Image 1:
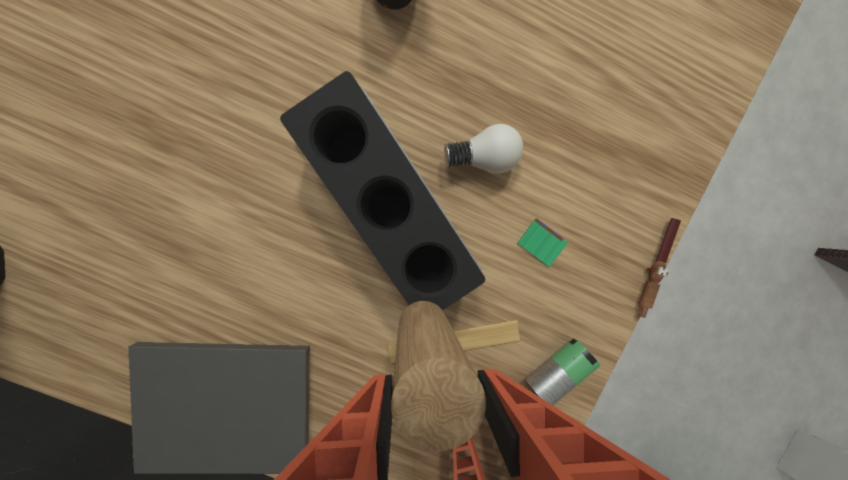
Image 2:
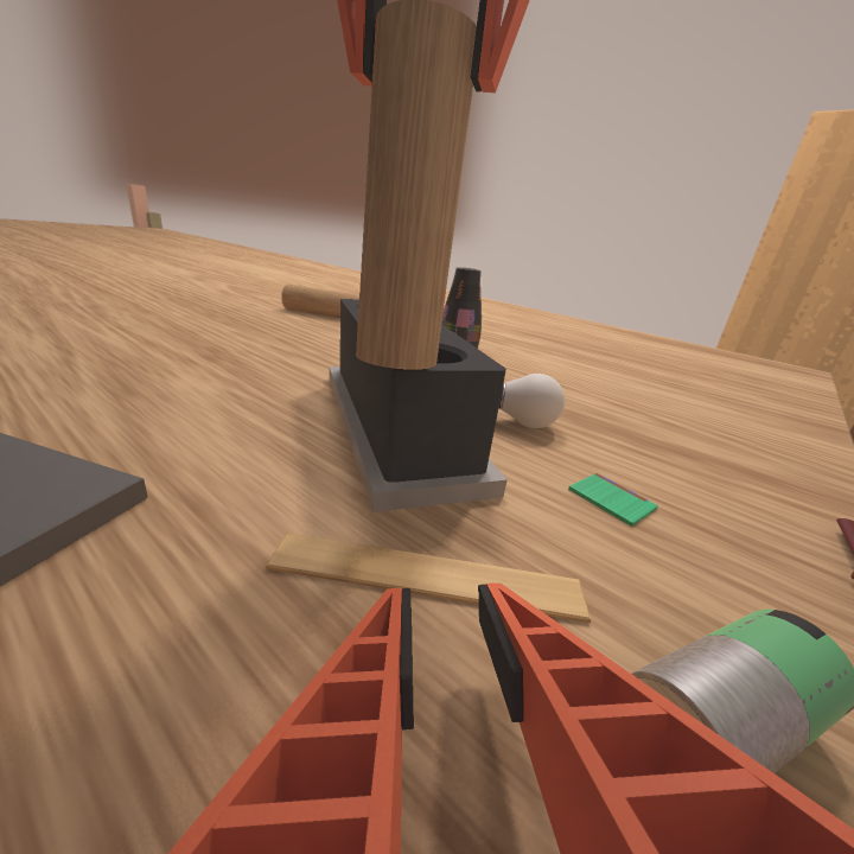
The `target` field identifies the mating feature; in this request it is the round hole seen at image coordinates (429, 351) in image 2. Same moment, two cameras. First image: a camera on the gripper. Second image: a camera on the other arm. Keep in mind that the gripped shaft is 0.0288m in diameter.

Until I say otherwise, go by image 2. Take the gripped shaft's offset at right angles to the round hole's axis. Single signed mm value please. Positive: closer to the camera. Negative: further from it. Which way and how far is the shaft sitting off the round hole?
30.0
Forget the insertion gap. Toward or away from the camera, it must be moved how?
Away from the camera
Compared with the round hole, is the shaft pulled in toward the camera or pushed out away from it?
Pulled in
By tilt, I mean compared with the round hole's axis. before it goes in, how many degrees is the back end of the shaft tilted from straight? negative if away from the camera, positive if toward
-4°
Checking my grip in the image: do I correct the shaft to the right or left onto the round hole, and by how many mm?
Right, 12.5 mm
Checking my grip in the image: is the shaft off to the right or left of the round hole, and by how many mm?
Left, 12.5 mm
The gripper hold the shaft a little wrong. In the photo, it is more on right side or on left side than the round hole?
Left side
